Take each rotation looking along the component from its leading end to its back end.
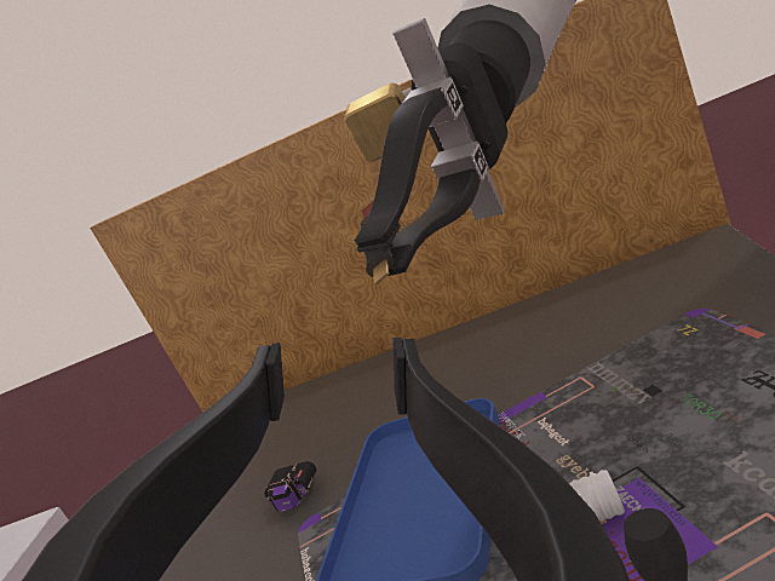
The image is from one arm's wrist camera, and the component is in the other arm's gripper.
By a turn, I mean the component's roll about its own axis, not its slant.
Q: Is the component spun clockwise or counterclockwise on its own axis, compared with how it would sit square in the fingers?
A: counterclockwise

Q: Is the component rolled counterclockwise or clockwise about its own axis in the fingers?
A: counterclockwise
